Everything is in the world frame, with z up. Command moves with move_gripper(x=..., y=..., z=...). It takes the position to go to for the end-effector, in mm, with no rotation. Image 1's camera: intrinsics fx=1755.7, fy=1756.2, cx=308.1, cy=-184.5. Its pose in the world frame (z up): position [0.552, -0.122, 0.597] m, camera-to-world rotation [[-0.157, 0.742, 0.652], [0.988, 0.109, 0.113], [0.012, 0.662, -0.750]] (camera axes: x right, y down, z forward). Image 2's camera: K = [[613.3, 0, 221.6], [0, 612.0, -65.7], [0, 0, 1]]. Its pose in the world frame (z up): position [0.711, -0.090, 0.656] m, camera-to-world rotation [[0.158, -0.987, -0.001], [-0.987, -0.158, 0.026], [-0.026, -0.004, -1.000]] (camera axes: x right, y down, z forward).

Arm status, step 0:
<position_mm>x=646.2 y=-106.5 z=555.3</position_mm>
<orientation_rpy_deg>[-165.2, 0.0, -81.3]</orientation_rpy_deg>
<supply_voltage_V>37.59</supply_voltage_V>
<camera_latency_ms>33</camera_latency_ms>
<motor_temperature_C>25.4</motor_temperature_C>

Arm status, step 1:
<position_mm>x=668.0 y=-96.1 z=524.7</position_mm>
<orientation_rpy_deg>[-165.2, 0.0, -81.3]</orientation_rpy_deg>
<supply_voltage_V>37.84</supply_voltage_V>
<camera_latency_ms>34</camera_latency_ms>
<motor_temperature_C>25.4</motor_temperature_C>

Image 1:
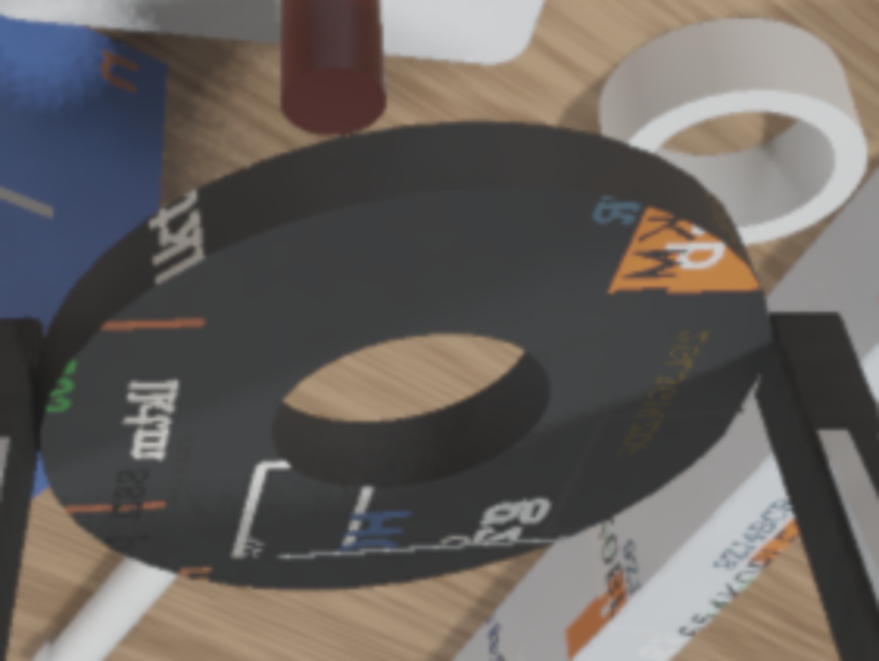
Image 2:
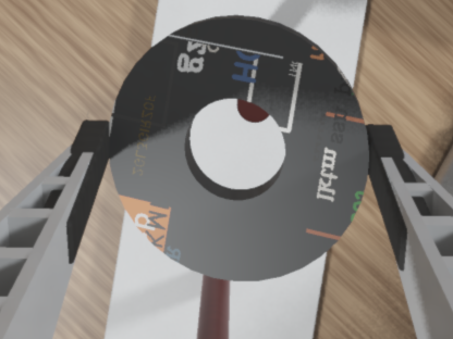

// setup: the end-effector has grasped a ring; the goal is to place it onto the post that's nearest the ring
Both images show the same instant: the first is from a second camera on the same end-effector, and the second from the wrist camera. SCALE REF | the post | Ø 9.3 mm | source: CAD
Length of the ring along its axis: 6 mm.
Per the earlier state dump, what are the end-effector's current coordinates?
x=668.0 y=-96.1 z=524.7
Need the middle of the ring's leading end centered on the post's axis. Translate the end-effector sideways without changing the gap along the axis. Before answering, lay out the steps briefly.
Now at x=668.0 y=-96.1 z=524.7
Move by x=1.7 y=-4.1 z=0.0
x: 668.0 + 1.7 = 669.7
y: -96.1 - 4.1 = -100.2
z: 524.7 + 0.0 = 524.7
Answer: move_gripper(x=669.7, y=-100.2, z=524.7)
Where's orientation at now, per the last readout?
[-165.2, 0.0, -81.3]
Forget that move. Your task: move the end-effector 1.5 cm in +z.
move_gripper(x=668.0, y=-96.1, z=539.7)
